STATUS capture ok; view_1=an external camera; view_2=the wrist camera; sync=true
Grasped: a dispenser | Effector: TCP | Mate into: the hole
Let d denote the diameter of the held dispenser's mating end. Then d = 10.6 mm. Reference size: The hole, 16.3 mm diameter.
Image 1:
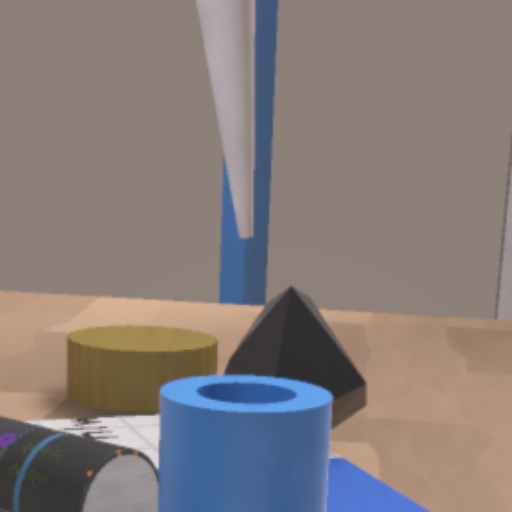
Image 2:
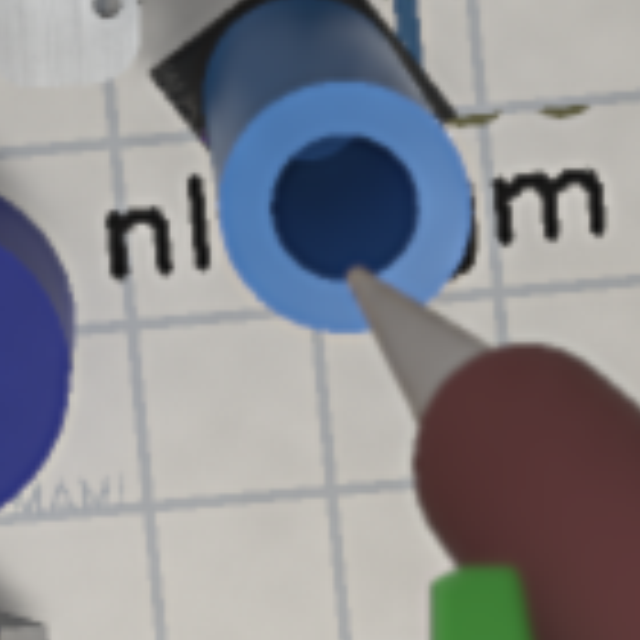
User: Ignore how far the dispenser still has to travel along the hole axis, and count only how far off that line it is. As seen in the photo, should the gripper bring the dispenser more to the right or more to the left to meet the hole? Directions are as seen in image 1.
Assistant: It should bring it more to the right.
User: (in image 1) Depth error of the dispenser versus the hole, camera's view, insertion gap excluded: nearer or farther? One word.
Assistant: nearer
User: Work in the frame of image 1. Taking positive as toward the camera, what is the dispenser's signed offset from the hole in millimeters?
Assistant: +2.1 mm
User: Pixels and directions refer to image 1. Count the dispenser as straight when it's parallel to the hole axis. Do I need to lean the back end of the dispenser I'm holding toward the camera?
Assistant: Yes.
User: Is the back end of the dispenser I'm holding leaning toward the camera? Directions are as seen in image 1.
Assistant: No.
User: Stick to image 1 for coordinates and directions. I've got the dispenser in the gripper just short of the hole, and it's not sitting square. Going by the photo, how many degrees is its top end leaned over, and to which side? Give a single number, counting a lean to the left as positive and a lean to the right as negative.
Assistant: 7°
